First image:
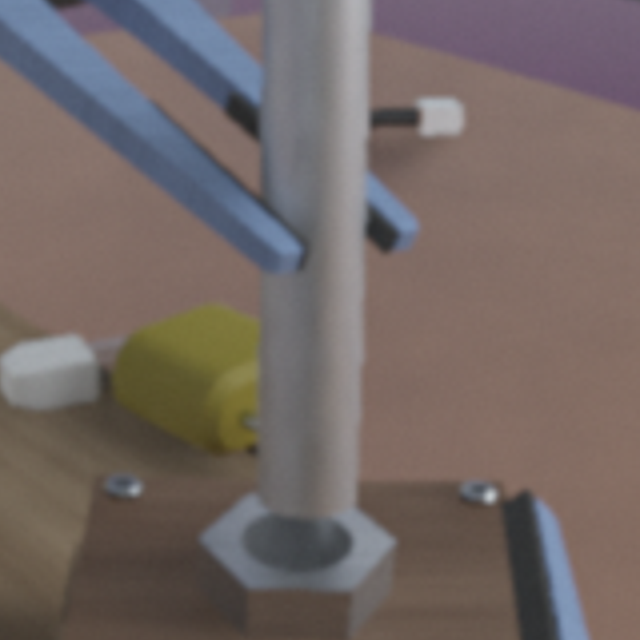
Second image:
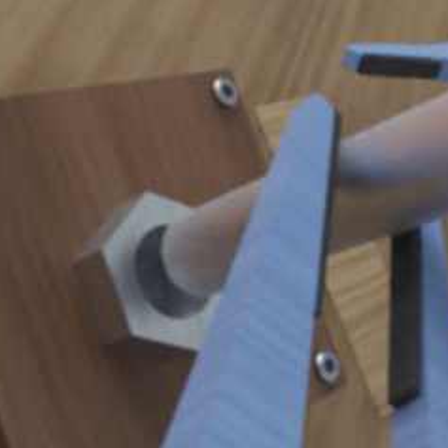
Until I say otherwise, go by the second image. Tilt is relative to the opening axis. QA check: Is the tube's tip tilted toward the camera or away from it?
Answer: The tip is tilted 8° away from the camera.
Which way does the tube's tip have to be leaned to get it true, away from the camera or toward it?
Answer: Toward
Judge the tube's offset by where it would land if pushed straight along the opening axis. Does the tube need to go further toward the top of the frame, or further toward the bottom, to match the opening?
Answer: Further toward the bottom
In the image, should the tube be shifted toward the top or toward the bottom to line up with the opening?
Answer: Toward the bottom
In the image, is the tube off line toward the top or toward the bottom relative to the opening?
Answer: Toward the top
